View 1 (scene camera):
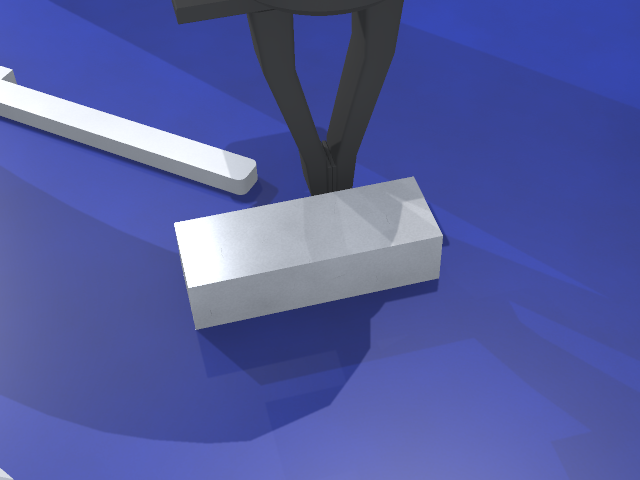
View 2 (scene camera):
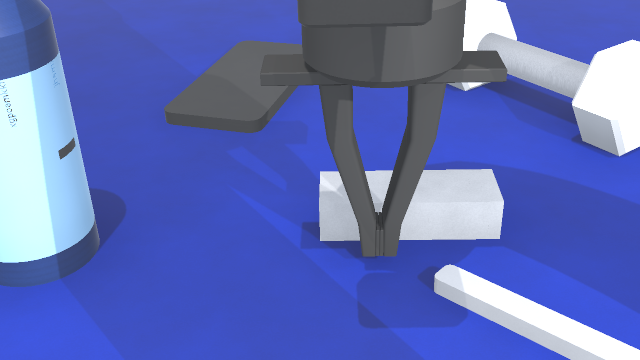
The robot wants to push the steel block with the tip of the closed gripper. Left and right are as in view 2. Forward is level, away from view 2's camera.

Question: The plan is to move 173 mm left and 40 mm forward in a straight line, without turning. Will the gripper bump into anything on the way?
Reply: Yes.
